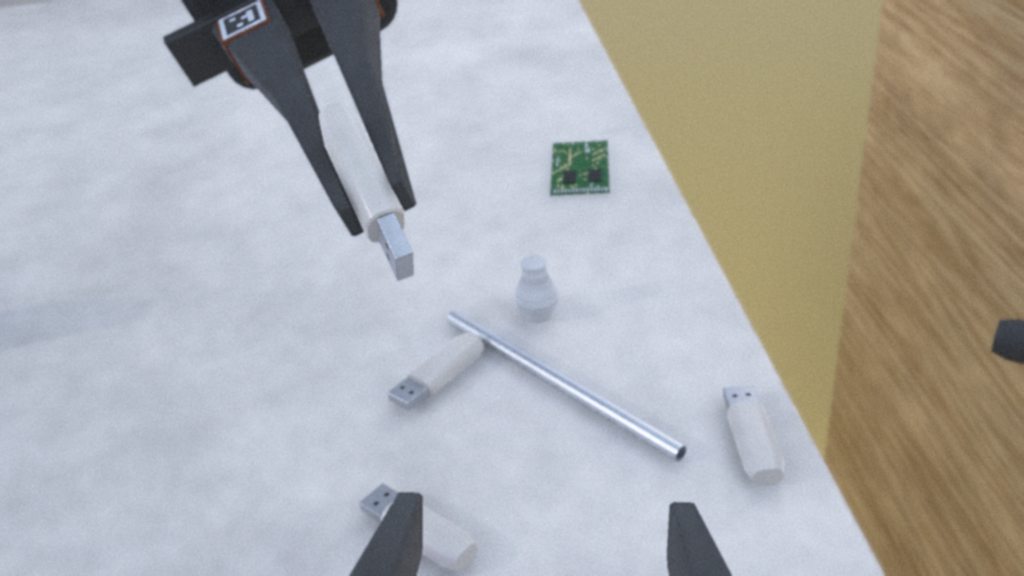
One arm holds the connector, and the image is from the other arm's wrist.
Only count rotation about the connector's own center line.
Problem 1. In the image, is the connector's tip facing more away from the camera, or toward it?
Toward
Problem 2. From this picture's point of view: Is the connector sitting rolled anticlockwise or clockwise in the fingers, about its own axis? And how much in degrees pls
Clockwise, 14 deg
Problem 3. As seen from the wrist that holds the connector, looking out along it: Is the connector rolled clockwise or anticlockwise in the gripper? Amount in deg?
Anticlockwise, 14 deg
